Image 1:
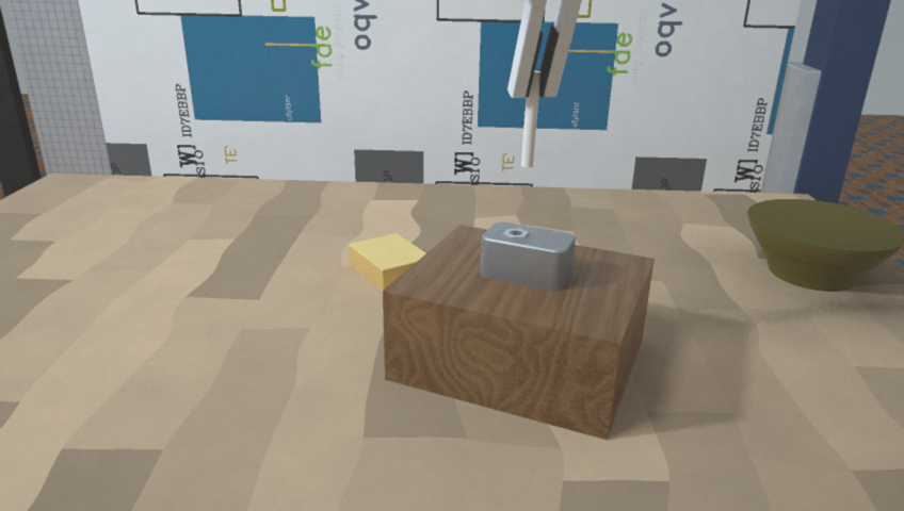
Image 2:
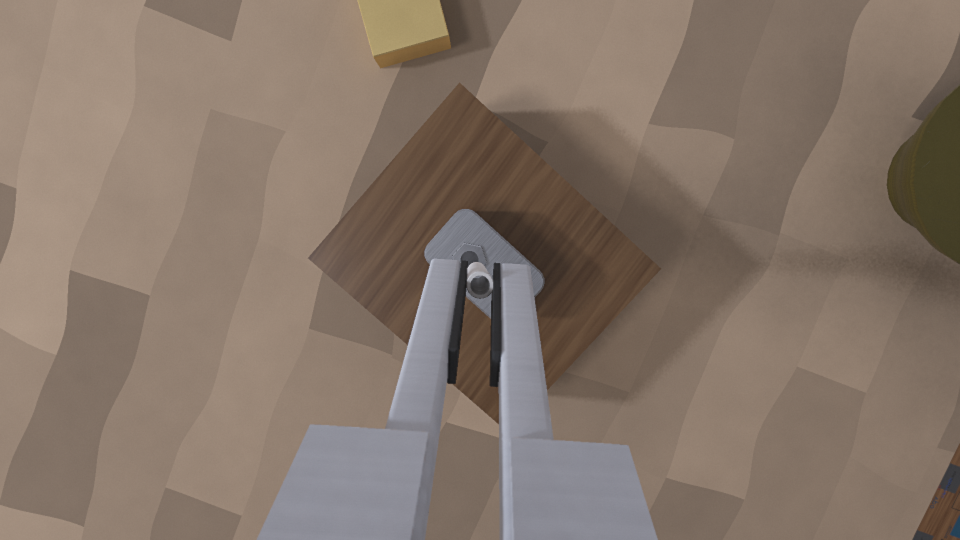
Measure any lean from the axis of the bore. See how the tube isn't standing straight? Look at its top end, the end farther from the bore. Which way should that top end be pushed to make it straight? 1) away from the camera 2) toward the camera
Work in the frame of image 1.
2
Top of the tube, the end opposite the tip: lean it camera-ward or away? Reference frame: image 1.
Camera-ward
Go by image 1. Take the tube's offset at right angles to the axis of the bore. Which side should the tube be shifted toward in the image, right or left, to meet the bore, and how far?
Left, 4.1 mm
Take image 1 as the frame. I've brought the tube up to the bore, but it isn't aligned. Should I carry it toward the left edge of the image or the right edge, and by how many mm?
The left edge, 4.1 mm
